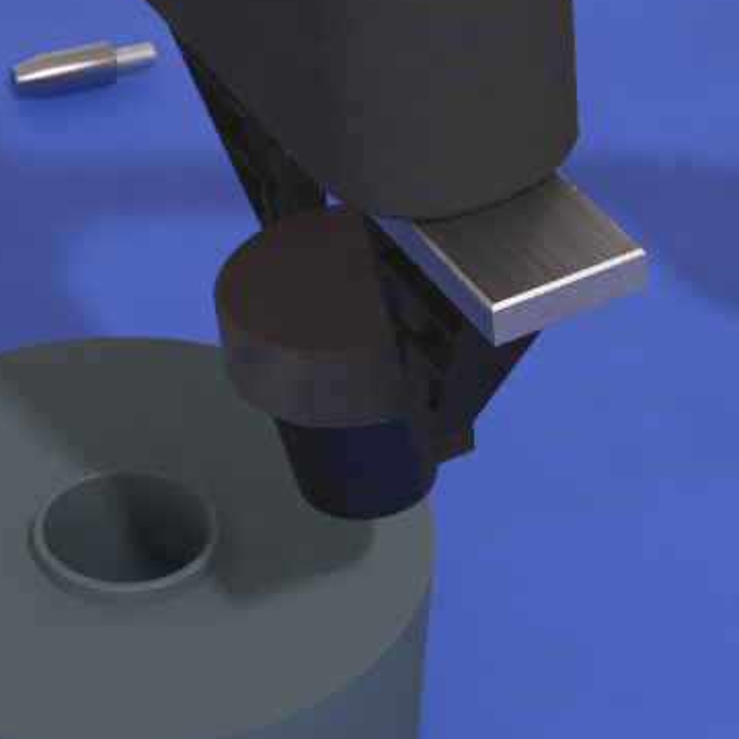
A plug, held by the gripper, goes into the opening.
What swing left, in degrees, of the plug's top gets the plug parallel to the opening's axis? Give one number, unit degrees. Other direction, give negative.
-8
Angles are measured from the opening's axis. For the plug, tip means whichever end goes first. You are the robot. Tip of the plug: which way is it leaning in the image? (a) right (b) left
a
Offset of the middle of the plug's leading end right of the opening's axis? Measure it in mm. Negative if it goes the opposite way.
37.2
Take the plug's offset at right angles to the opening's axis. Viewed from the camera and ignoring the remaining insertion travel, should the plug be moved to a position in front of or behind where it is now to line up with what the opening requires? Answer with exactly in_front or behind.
behind
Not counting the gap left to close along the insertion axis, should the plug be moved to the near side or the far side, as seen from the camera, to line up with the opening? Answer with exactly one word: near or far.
far
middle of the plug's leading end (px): x=367, y=474
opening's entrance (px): x=126, y=526
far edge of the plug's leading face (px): x=366, y=430
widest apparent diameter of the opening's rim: 169 px
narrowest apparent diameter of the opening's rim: 109 px
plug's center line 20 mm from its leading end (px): x=354, y=369
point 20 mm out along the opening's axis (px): x=125, y=428
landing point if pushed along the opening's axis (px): x=360, y=579
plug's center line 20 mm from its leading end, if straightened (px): x=374, y=368
